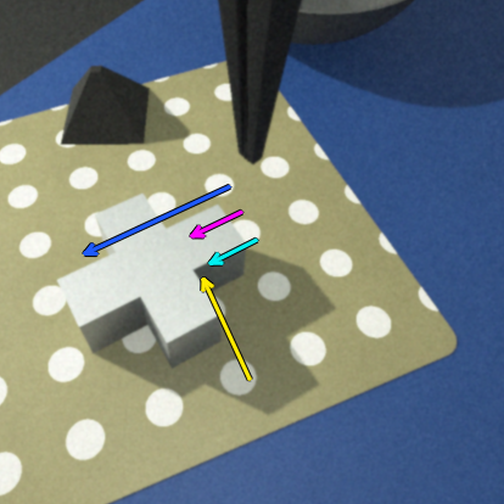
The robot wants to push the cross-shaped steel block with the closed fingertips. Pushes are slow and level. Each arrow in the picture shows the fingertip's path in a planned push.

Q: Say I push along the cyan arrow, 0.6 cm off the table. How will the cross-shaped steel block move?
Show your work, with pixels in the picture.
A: The push goes from (256, 240) to (210, 263).
In the picture, it goes mostly left.
The center of mass is at (156, 277). Projected to the push's height, it's at (158, 287).
The push's line passes through the center of mass.
Pushing left, through the center of mass, slides it with almost no turn.
Answer: It slides along with almost no turn.
